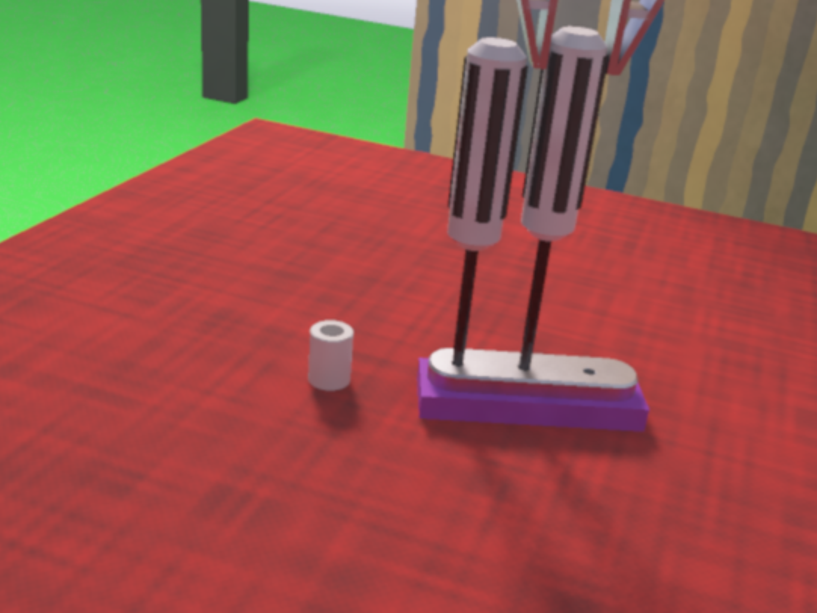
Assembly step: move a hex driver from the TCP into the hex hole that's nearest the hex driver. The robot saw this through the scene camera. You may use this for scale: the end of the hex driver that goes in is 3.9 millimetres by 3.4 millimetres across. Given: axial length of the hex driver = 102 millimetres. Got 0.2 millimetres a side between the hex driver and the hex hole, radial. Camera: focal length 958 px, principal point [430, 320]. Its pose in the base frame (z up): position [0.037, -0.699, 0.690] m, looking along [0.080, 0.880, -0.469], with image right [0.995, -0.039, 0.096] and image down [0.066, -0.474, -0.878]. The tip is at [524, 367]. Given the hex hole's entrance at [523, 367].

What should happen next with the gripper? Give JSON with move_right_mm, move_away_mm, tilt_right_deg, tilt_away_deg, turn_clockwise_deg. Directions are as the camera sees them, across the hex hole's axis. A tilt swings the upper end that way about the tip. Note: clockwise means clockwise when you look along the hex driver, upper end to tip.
{"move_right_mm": -0.1, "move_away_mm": 0.0, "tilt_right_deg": 0, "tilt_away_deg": 0, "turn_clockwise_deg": 0}
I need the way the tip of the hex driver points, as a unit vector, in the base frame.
[0.00, 0.01, -1.00]
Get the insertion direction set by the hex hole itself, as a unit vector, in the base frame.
[0.00, 0.00, -1.00]
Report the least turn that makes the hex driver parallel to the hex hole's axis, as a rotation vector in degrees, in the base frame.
[0, 0, 0]
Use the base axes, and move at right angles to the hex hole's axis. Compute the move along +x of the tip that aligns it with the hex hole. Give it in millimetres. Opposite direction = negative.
-0.1
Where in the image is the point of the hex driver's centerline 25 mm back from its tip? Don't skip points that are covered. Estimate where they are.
[536, 295]
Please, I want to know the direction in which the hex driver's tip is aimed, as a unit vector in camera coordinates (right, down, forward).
[-0.09, 0.88, 0.47]
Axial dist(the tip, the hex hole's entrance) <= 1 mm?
yes
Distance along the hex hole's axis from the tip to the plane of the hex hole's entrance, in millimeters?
0.2 mm
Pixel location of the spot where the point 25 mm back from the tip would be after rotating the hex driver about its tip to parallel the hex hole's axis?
[536, 295]
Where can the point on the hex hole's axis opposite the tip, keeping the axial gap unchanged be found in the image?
[523, 367]
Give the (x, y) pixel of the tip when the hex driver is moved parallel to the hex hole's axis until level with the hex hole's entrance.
[524, 367]
